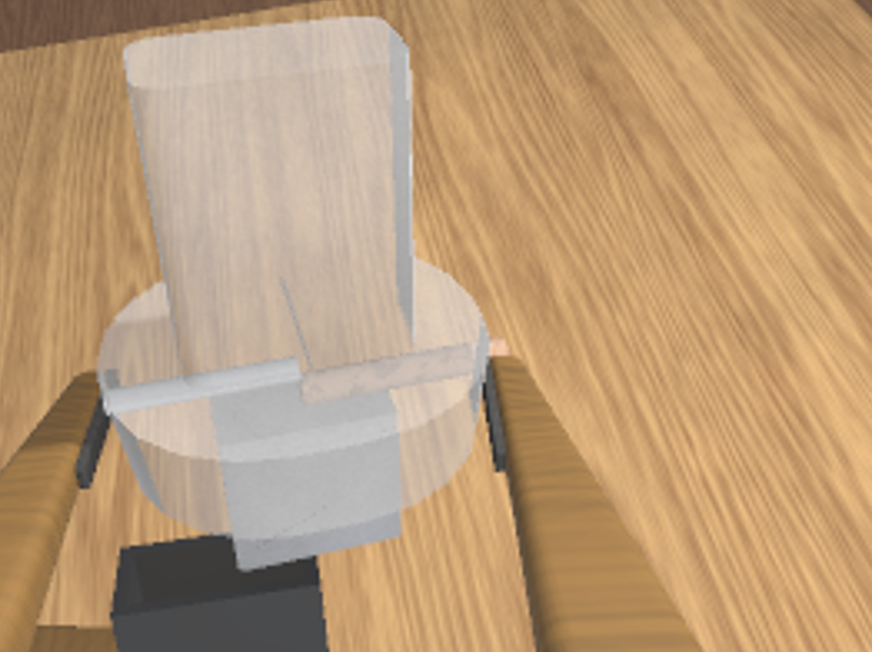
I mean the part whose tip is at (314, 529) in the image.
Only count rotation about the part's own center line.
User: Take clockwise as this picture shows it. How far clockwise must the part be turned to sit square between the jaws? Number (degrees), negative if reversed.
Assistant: 13
